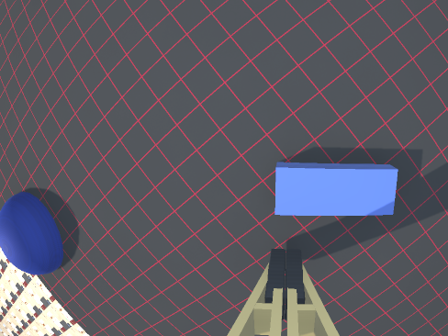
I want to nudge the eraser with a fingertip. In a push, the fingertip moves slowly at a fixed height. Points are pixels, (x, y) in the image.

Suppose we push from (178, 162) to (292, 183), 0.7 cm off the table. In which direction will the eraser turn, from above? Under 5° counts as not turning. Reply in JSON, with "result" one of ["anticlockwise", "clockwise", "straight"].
{"result": "straight"}

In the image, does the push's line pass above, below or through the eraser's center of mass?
Through it

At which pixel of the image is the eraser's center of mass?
(335, 189)

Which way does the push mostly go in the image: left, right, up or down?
right
